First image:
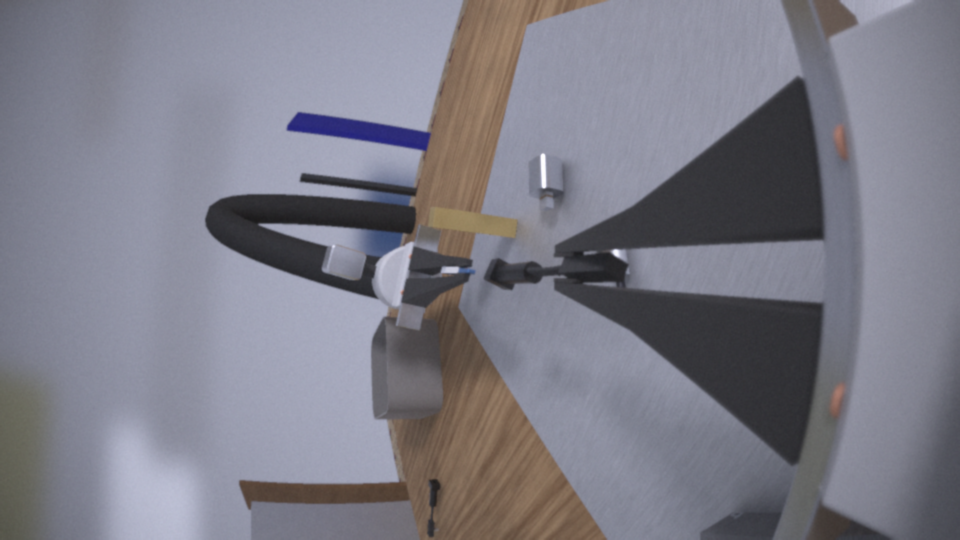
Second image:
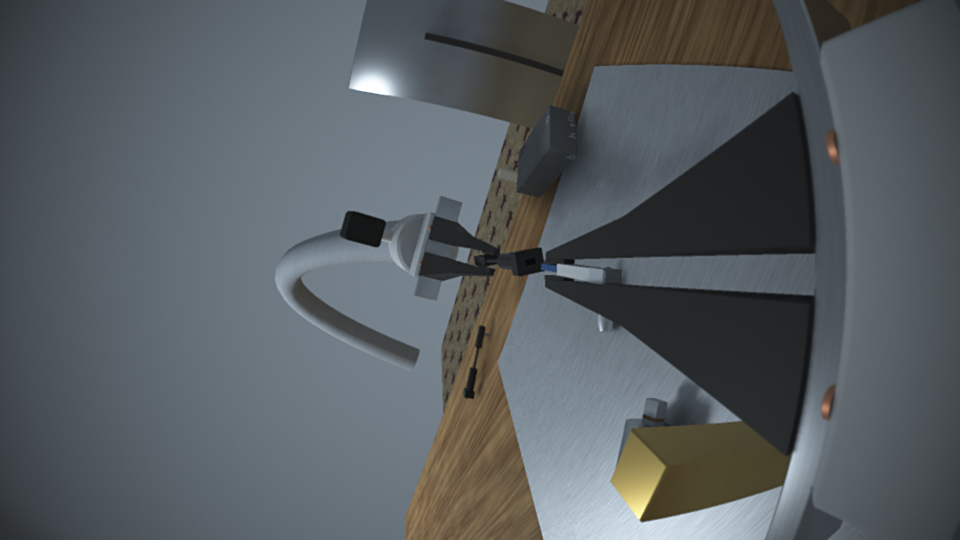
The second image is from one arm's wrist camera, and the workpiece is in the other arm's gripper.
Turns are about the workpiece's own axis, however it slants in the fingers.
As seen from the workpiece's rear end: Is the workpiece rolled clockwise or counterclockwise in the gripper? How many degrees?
clockwise, 25 degrees

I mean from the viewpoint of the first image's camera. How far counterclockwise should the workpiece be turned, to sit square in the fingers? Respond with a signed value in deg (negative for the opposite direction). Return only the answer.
25

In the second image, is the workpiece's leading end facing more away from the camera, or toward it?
toward

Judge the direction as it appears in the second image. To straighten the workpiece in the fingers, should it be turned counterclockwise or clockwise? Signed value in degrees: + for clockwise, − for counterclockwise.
25
